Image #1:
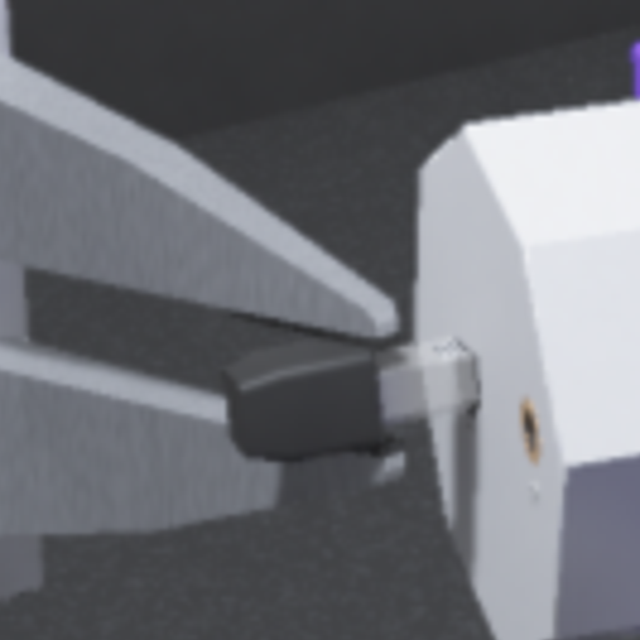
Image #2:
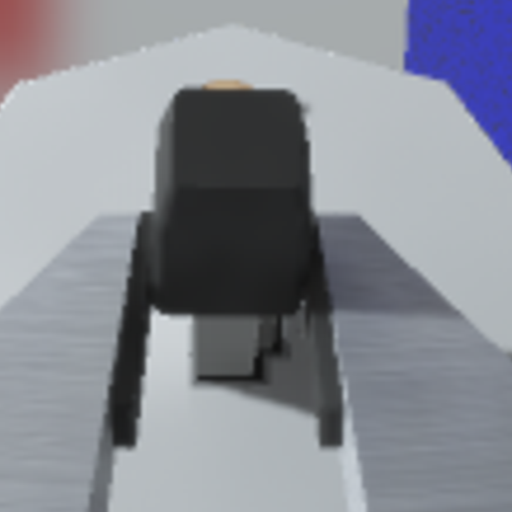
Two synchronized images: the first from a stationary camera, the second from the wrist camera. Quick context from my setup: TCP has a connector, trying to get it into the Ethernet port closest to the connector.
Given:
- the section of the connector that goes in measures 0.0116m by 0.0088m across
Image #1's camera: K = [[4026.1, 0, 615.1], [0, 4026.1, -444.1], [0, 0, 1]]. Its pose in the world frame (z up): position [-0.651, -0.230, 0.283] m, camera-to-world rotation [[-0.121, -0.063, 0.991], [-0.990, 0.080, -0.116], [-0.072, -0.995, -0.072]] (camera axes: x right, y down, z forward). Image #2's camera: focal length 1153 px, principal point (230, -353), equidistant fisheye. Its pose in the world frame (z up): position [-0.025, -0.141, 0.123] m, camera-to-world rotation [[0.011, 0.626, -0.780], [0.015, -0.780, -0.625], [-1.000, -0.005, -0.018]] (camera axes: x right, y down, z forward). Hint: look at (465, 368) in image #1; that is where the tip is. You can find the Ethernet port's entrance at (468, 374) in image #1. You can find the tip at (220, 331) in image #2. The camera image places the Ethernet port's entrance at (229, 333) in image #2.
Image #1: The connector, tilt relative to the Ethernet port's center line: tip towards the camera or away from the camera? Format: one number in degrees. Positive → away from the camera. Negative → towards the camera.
1
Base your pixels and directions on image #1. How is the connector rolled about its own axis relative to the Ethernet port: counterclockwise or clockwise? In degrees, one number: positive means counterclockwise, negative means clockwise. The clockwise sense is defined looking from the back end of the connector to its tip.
-1
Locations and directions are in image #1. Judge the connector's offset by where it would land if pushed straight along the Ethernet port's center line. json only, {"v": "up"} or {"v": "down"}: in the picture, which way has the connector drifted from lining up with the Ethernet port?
{"v": "up"}
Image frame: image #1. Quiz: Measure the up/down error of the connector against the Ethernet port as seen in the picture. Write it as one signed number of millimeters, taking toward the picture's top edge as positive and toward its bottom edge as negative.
+0.9 mm
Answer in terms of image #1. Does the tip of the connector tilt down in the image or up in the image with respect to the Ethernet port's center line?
Up
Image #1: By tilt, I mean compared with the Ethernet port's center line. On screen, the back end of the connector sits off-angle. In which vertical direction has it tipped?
Down
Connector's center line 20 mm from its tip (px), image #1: (335, 393)
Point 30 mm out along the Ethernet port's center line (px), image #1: (270, 405)
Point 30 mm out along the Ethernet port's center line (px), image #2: (233, 181)
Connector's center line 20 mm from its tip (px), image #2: (228, 232)
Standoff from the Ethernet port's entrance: 0.0004 m
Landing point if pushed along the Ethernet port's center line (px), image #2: (220, 332)
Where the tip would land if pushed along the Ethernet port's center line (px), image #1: (467, 367)
